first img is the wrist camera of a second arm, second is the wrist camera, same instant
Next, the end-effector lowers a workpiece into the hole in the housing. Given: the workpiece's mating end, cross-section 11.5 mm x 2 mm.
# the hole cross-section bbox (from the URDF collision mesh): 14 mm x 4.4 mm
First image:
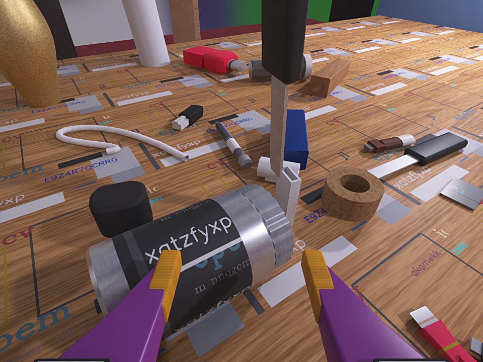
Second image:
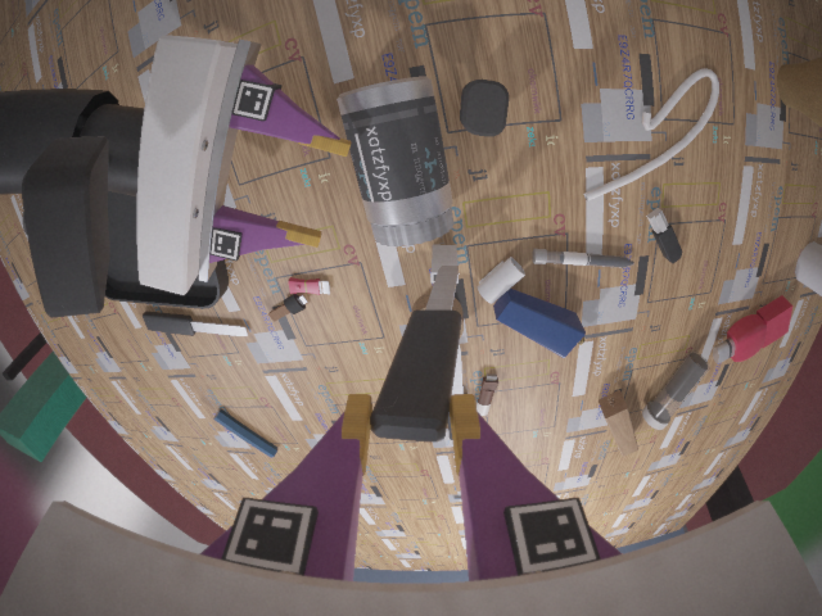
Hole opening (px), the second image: (444, 278)
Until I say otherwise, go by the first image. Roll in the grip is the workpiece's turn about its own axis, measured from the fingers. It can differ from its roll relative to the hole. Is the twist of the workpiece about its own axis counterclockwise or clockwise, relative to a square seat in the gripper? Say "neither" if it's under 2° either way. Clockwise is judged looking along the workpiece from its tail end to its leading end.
Counterclockwise
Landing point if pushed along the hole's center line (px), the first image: (275, 174)
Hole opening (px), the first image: (289, 173)
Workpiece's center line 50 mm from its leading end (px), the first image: (278, 102)
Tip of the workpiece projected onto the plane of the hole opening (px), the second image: (449, 265)
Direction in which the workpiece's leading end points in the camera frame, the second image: [0.19, -0.45, 0.87]
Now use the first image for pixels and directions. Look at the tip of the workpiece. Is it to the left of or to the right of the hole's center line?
Left
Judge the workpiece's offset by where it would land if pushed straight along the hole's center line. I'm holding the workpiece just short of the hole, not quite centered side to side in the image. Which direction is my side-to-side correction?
Rightward.
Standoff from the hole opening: 1.0 mm
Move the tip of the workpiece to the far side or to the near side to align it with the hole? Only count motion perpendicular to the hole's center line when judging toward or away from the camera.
Far side
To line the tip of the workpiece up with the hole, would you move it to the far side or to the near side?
Far side
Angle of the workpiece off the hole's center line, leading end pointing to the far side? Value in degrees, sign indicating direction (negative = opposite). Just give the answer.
9.3
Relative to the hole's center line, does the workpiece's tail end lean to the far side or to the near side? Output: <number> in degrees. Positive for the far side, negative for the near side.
-9.3
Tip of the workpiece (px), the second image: (449, 266)
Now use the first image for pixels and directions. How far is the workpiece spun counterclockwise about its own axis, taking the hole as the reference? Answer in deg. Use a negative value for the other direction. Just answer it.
5.6
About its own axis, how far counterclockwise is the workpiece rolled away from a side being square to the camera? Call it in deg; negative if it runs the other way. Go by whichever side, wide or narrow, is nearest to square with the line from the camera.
34.4
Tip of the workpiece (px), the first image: (275, 172)
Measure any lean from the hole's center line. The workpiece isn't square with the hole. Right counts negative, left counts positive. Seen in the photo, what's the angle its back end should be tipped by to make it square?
-2.2°
